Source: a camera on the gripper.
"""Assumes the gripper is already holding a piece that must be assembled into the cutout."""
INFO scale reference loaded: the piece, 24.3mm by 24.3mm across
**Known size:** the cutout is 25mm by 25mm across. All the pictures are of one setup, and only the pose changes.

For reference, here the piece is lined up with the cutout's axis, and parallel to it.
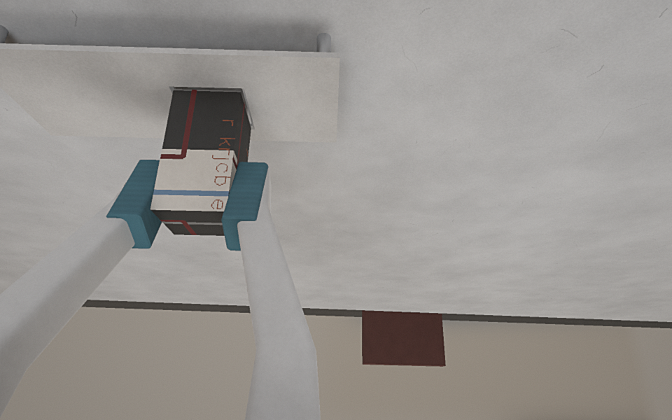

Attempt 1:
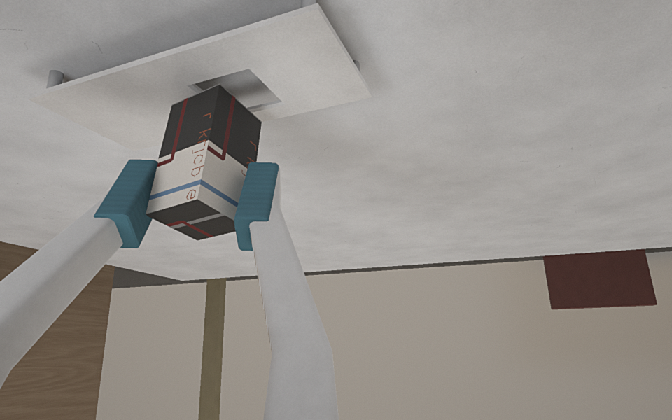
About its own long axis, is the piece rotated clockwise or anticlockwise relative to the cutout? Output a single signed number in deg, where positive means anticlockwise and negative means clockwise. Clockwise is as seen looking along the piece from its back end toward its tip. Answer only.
7.8
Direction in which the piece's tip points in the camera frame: [0.03, -0.89, 0.46]
